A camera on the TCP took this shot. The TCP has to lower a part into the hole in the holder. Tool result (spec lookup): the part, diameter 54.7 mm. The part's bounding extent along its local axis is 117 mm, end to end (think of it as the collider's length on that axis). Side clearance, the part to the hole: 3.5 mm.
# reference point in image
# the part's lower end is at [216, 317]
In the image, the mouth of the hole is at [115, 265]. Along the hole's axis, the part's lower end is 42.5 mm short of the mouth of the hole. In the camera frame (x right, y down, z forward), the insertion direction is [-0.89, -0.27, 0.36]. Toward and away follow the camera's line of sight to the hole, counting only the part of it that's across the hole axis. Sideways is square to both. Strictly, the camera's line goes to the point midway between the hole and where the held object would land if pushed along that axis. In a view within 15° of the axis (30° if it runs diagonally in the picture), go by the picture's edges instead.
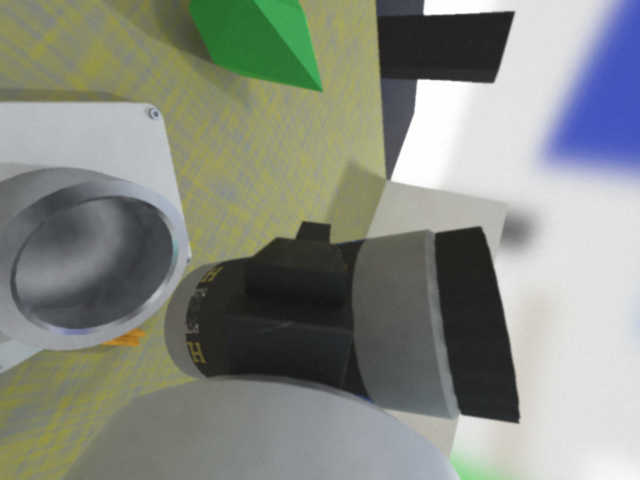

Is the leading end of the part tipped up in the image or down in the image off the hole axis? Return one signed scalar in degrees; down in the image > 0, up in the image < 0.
17

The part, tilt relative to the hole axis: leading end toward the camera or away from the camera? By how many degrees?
Away, 19 degrees

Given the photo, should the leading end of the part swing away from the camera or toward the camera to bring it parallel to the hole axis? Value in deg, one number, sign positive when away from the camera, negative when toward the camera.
-19

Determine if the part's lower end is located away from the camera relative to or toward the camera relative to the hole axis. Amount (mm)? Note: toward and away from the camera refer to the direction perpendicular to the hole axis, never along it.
Away, 29.5 mm

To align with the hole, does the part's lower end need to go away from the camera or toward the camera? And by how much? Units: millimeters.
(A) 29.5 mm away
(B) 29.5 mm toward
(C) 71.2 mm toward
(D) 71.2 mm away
B

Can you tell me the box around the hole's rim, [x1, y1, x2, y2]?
[18, 200, 175, 330]

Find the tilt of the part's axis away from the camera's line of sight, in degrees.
40 degrees

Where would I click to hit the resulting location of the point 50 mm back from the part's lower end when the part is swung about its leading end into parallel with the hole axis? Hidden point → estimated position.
[303, 361]

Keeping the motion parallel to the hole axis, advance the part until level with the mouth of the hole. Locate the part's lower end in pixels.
[159, 288]
